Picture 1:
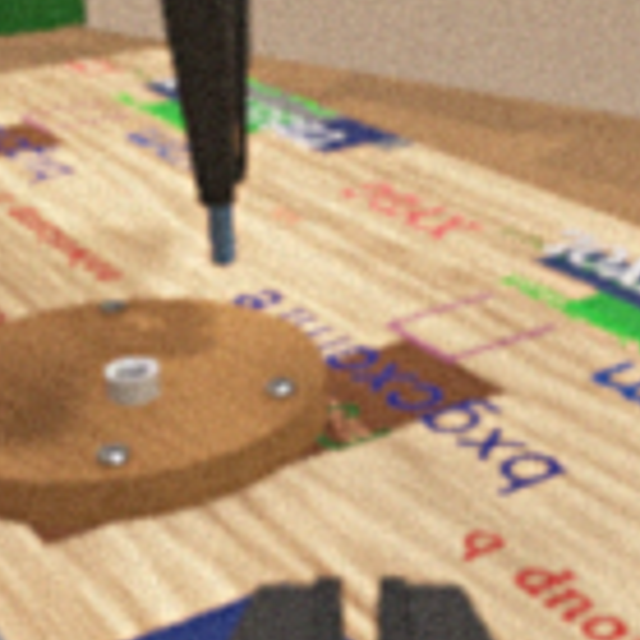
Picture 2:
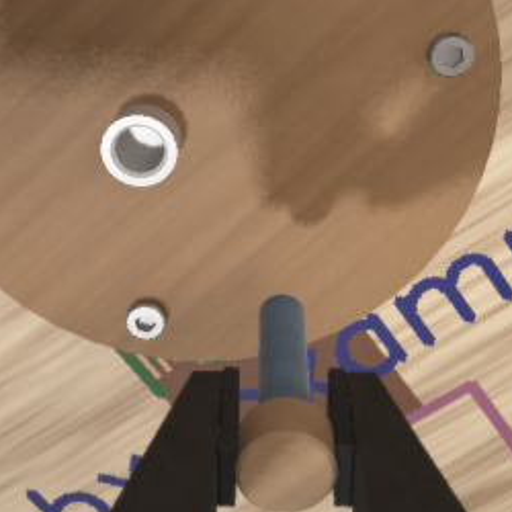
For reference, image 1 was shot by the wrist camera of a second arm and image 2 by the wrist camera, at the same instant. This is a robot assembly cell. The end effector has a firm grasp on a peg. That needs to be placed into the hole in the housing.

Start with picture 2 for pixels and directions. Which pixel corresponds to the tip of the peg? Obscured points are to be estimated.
[281, 314]
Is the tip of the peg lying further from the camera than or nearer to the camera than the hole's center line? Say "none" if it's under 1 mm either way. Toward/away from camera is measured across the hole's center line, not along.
Further
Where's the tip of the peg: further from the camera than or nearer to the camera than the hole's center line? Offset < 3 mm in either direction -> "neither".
Further
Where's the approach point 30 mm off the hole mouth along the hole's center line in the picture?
[100, 244]
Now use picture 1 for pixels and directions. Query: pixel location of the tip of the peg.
[223, 261]
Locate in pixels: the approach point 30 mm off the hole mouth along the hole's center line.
[119, 234]
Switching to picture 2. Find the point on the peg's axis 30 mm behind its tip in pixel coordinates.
[286, 469]
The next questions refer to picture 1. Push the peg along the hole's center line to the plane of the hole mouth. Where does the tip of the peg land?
[228, 328]
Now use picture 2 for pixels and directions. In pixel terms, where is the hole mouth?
[139, 151]
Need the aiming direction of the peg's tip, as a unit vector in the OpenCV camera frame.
[-0.02, -0.34, 0.94]
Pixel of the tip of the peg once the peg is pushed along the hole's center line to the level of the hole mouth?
[280, 259]
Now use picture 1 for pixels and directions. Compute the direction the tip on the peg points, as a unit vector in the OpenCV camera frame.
[0.04, 0.96, 0.29]
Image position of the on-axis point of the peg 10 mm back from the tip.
[220, 218]
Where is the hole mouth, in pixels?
[131, 369]
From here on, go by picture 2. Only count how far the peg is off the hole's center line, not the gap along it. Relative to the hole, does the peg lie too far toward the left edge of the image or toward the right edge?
It lies too far toward the right edge.
